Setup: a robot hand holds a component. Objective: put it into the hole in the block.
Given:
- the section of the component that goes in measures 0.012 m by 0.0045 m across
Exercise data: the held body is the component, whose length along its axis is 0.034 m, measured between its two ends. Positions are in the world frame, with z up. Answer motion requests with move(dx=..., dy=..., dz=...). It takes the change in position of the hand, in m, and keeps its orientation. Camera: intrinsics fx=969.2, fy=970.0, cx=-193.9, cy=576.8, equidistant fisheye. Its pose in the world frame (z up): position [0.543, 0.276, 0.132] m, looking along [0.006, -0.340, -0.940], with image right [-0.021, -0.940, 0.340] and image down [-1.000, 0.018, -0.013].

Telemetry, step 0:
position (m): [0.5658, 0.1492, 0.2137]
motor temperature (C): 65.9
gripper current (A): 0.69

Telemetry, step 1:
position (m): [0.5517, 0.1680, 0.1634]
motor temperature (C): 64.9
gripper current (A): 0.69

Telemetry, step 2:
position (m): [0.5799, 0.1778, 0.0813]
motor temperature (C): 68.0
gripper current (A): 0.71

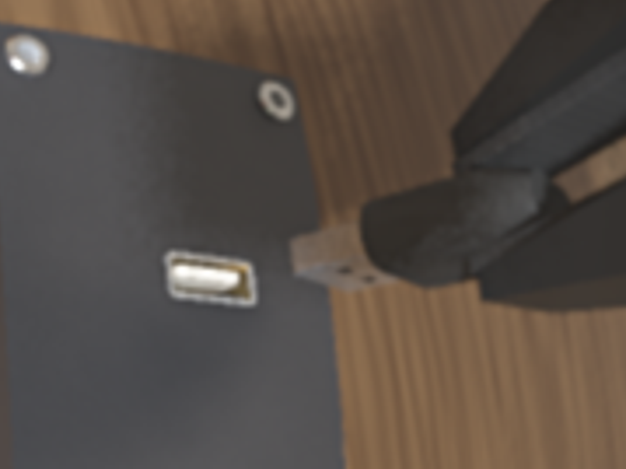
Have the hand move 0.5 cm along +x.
move(dx=0.0050, dy=0.0000, dz=0.0000)

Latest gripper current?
0.71 A

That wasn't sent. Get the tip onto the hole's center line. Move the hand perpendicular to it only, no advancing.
move(dx=0.0004, dy=0.0094, dz=-0.0019)

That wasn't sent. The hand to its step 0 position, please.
move(dx=-0.0141, dy=-0.0286, dz=0.1324)
